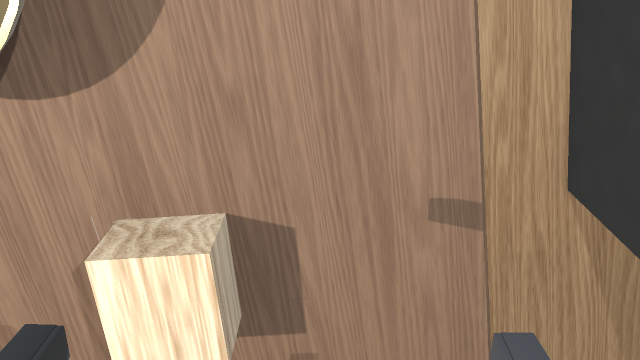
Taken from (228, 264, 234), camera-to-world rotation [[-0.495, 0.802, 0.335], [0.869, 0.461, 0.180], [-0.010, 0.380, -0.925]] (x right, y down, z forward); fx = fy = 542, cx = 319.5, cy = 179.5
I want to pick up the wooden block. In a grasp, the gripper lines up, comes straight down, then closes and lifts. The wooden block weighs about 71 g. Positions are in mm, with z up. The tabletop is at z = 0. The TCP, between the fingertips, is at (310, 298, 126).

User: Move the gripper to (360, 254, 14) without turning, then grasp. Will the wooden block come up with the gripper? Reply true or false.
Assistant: false

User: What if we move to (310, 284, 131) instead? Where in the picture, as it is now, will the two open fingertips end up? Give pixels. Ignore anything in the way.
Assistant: (1, 328) and (446, 336)

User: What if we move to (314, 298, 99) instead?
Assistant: (102, 291) and (455, 297)
